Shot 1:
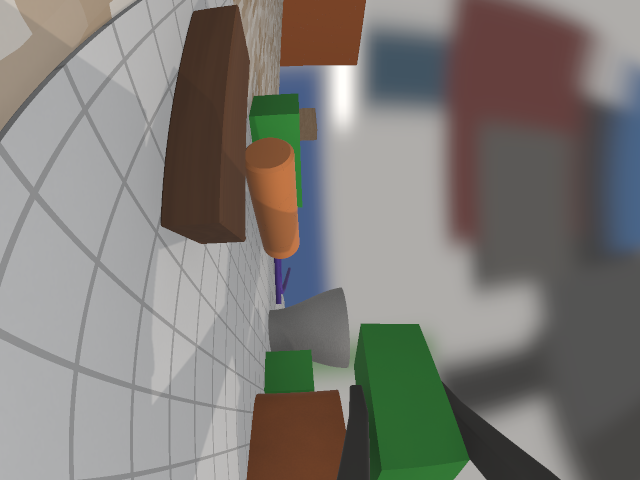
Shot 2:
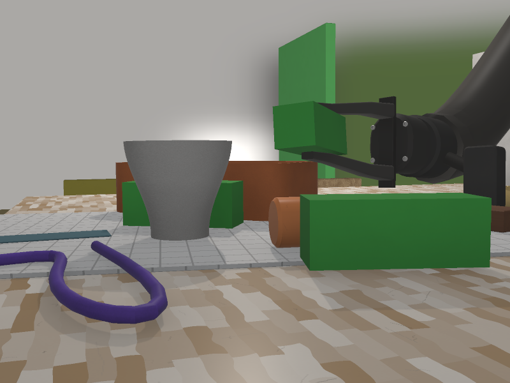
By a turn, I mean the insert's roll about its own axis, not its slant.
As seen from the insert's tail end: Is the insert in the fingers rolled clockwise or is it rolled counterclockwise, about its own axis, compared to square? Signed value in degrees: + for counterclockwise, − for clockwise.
-4
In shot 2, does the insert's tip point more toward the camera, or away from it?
Toward
